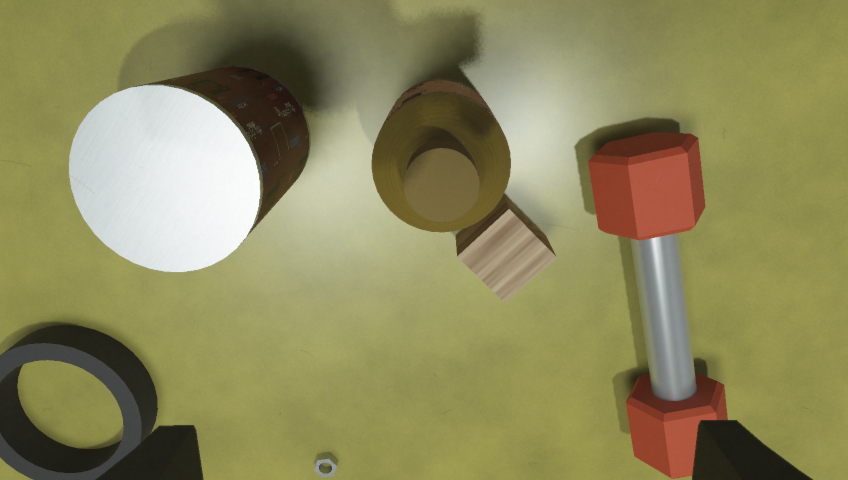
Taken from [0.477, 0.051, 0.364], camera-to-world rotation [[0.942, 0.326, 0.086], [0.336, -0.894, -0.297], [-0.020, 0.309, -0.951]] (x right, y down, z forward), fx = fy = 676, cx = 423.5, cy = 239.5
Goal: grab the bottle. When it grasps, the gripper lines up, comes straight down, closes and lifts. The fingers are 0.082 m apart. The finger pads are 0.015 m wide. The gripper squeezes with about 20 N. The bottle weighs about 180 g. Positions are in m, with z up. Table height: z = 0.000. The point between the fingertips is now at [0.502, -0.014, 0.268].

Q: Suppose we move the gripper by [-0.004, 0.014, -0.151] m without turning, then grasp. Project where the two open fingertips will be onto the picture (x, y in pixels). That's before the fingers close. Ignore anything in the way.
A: [335, 178] and [555, 174]

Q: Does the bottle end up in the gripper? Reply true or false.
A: true

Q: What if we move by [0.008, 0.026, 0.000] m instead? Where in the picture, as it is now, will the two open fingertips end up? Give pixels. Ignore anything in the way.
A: [291, 347] and [819, 340]

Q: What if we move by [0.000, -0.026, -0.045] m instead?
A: [236, 432] and [577, 429]

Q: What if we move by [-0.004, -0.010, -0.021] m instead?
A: [202, 428] and [612, 425]
